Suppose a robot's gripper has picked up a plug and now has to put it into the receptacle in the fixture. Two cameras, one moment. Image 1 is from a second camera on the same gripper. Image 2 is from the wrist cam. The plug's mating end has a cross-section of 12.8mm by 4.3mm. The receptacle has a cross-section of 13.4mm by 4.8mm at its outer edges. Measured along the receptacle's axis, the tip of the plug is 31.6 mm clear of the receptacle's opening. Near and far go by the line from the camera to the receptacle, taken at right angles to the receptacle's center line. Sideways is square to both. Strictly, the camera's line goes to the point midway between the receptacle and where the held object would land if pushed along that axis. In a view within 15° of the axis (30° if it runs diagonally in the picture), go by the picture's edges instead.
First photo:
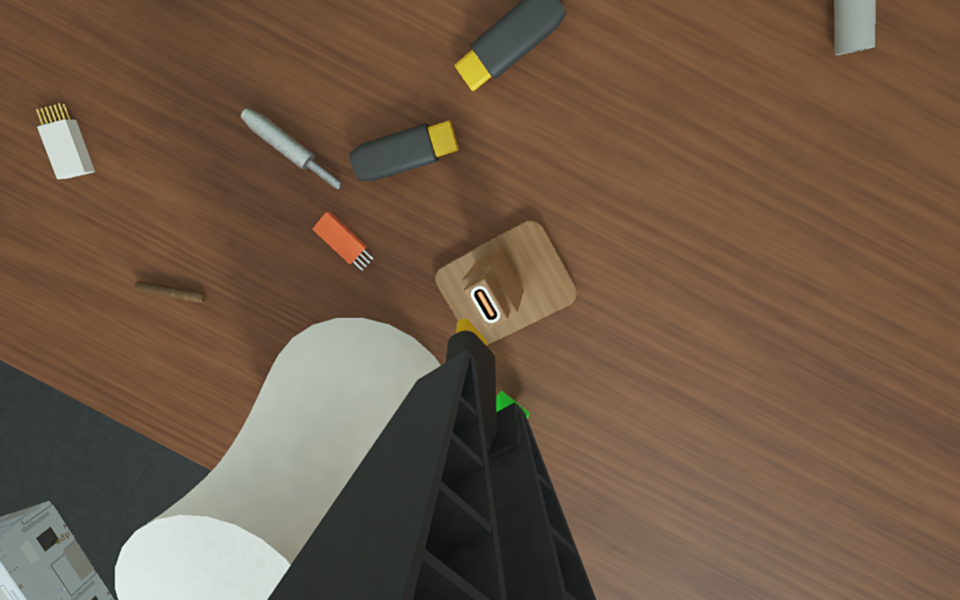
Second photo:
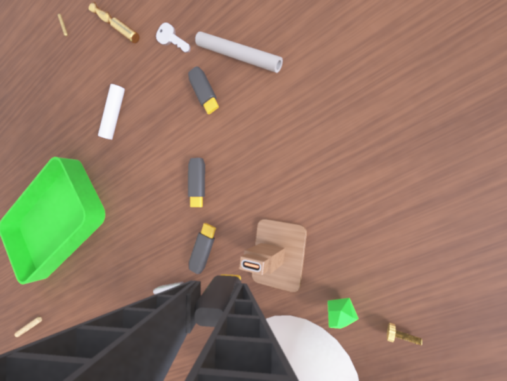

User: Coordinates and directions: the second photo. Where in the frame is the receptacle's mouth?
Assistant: (251, 265)

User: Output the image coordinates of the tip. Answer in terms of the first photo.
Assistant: (472, 332)

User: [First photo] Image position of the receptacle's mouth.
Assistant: (485, 304)

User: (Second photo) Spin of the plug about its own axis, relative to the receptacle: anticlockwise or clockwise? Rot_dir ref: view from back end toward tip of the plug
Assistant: anticlockwise

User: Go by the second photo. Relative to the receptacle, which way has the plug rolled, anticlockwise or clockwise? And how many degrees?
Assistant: anticlockwise, 5 deg

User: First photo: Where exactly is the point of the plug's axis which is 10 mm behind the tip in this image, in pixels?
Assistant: (471, 351)

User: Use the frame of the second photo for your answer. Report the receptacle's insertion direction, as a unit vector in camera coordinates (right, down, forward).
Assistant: [0.38, 0.02, 0.92]

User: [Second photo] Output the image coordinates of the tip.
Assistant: (230, 278)

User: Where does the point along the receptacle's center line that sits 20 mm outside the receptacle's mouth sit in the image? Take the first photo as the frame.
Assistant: (477, 321)

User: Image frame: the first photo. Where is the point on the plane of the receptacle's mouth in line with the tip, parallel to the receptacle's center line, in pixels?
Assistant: (486, 304)

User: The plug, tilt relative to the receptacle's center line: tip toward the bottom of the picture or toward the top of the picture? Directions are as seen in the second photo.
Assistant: up

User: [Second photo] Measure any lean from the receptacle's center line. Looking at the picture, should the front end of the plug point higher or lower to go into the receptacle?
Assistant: lower

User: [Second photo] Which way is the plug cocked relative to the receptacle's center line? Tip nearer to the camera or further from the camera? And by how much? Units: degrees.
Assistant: further, 13 deg

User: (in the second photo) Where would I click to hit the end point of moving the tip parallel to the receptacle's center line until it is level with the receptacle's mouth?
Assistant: (251, 265)

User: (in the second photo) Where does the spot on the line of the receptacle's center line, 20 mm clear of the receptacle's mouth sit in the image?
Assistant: (238, 273)

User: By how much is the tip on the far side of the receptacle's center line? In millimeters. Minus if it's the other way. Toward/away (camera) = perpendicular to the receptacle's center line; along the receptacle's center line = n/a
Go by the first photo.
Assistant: 0

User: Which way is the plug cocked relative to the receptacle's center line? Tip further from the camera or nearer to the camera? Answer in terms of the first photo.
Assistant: nearer

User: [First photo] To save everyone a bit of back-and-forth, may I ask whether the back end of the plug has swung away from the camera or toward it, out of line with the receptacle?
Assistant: Away
